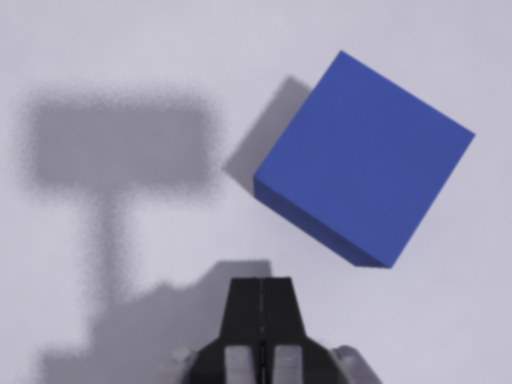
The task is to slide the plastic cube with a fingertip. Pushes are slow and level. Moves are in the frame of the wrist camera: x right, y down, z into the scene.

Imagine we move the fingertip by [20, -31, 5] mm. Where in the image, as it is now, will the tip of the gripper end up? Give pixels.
[316, 211]

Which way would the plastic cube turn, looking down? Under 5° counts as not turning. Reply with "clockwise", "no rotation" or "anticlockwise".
no rotation
